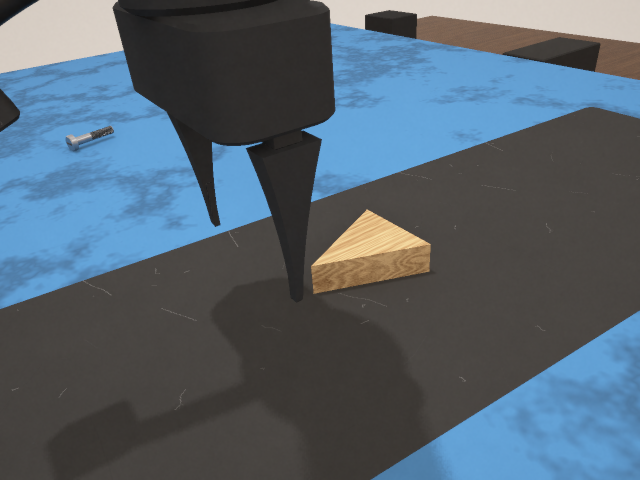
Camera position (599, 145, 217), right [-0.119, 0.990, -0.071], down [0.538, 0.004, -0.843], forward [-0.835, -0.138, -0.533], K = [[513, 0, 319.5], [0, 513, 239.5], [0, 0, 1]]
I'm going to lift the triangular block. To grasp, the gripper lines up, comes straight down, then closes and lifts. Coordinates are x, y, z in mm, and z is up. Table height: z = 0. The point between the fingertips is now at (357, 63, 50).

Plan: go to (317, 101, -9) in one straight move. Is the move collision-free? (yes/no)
no
